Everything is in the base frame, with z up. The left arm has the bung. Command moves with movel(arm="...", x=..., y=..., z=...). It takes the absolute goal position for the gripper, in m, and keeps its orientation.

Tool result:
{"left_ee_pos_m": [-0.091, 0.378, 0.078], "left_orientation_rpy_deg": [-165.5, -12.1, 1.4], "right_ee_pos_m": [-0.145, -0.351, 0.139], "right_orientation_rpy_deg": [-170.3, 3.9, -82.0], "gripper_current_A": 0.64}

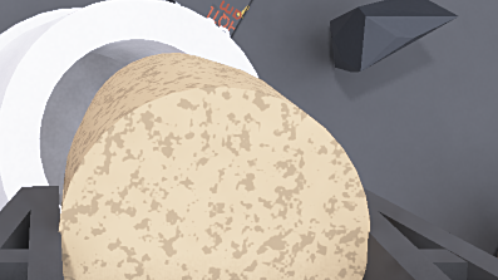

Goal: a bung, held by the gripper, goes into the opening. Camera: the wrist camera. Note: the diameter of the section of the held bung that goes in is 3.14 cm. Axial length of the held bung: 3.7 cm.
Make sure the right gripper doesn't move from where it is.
movel(arm="right", x=-0.145, y=-0.351, z=0.139)
